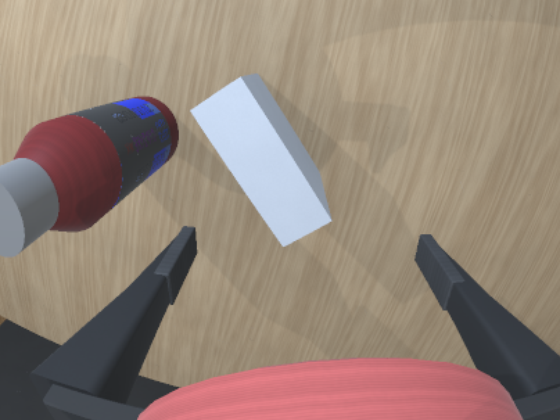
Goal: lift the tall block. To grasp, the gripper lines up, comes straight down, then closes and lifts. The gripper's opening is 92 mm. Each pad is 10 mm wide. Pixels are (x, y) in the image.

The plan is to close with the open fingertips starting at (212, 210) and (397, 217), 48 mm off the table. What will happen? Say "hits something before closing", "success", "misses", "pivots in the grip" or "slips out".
slips out
